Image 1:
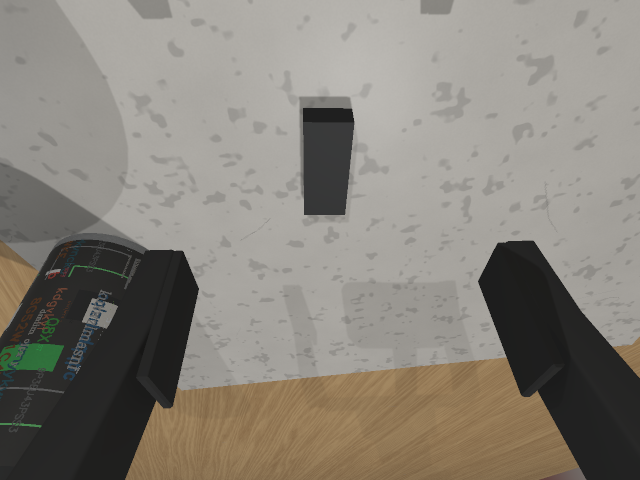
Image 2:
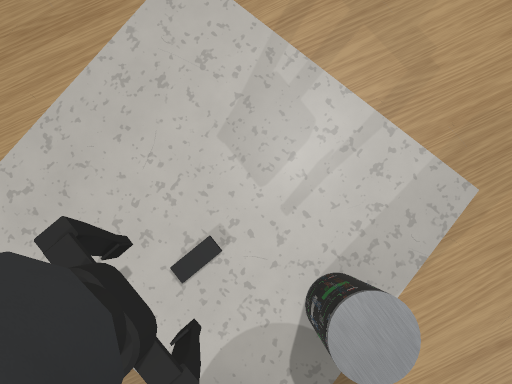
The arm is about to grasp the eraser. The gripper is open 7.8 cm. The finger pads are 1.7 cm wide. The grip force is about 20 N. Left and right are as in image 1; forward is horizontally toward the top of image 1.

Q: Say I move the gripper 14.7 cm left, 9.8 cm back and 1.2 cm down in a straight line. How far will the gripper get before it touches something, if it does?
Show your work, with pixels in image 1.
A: Path of the gripper's tip: (340, 266) to (19, 382)
Height above the table: 8.5 cm to 7.3 cm
After 11.8 cm, a finger hits the can at (2, 369).
Answer: About 11.8 cm
